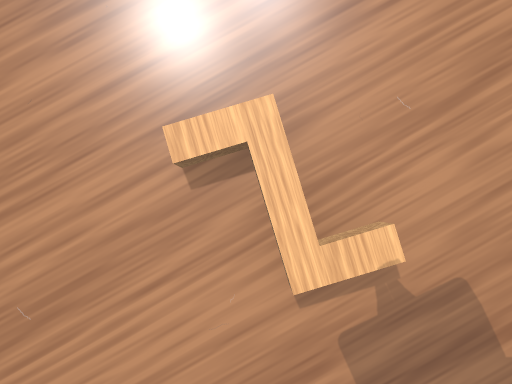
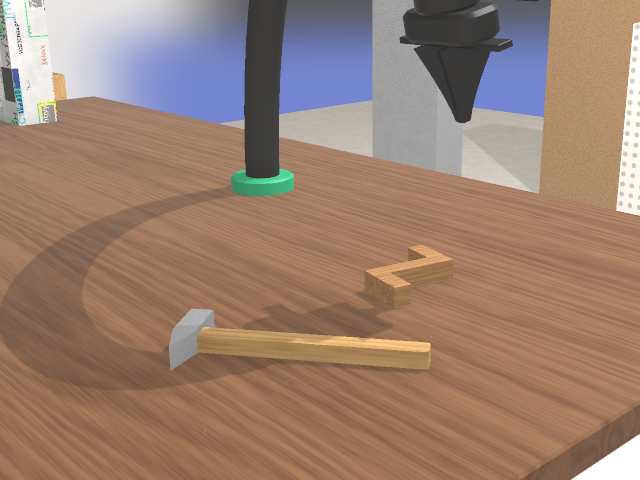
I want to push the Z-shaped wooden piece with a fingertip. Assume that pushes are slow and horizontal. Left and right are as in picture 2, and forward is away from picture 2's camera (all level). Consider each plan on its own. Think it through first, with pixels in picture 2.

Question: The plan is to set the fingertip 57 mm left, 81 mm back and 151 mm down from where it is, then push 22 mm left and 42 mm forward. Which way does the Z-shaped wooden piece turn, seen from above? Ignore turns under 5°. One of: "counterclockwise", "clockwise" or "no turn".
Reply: Center of mass: (409, 274)
Path: (408, 306) to (380, 289)
Looking along the push, its line passes 46 mm left of the center of mass.
Pushing on the left turns it clockwise.
Answer: clockwise

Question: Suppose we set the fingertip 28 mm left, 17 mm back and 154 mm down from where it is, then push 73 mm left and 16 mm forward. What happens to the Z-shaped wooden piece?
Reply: Center of mass: (409, 274)
Path: (432, 283) to (356, 279)
Looking along the push, its line passes 13 mm left of the center of mass.
Pushing on the left turns it clockwise.
Answer: It slides, and turns clockwise by about 35° (seen from above).

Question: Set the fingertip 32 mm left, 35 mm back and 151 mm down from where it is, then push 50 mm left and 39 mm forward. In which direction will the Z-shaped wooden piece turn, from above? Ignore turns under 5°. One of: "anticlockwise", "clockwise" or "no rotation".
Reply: Center of mass: (409, 274)
Path: (430, 286) to (374, 273)
Looking along the push, its line passes 18 mm left of the center of mass.
Pushing on the left turns it clockwise.
Answer: clockwise
